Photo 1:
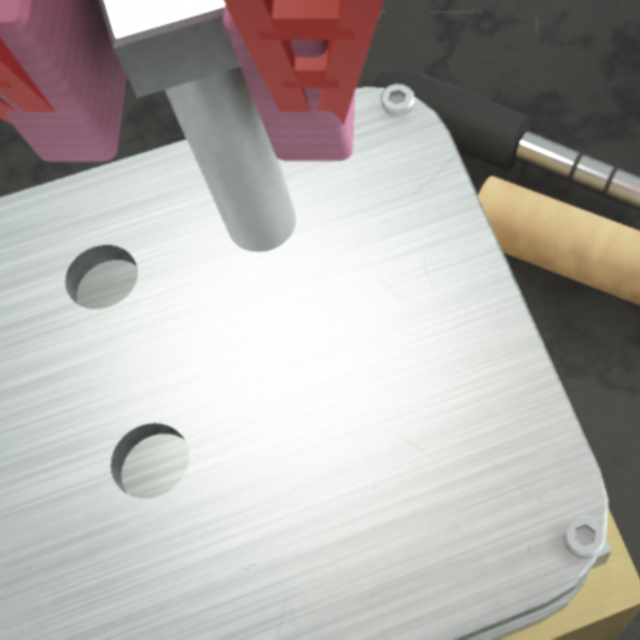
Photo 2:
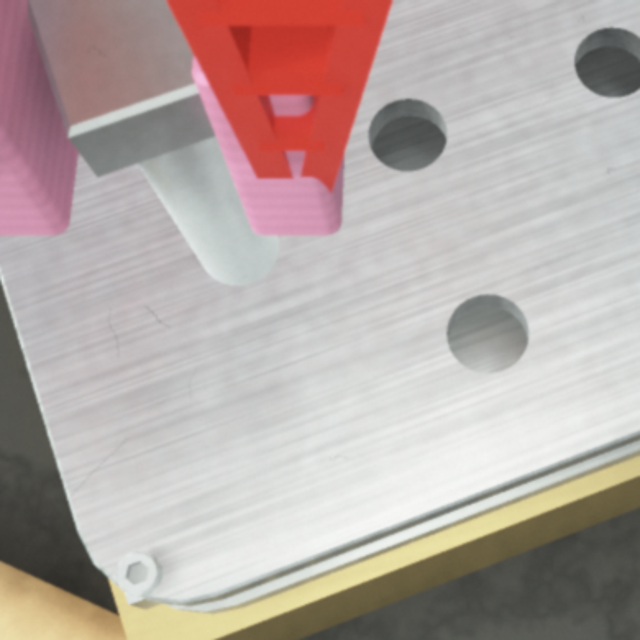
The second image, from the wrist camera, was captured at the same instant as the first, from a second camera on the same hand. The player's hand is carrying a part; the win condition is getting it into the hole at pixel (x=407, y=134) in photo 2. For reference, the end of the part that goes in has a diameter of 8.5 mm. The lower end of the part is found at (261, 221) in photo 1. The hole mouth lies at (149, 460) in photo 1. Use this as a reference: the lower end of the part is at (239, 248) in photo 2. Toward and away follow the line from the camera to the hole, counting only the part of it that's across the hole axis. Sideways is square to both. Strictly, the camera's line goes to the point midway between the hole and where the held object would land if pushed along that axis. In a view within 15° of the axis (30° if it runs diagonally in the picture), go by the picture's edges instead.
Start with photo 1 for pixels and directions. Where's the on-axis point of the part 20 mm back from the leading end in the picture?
(226, 127)
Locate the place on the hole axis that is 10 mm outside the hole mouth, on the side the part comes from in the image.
(127, 436)
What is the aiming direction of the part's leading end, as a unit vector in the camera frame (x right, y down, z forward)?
[0.00, 0.43, 0.90]
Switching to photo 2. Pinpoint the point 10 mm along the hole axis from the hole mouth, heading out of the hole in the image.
(402, 97)
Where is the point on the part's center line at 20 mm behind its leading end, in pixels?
(197, 169)
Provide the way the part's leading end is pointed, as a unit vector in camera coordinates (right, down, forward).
[0.00, 0.25, 0.97]
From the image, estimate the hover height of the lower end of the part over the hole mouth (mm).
21.2
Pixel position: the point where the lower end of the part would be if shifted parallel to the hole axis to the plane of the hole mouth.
(272, 309)
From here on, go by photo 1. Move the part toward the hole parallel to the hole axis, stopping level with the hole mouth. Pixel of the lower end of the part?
(289, 296)
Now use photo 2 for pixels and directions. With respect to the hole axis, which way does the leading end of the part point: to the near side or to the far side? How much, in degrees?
0.0°
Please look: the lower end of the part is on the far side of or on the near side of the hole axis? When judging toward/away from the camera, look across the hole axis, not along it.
near side
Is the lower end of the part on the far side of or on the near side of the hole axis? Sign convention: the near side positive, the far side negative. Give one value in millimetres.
17.5
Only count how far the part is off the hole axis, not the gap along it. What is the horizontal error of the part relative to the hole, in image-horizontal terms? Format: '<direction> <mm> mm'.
left 22.5 mm
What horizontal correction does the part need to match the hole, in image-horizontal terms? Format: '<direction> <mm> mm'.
right 22.5 mm
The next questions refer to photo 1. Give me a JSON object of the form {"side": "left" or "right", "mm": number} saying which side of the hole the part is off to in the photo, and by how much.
{"side": "right", "mm": 26.4}
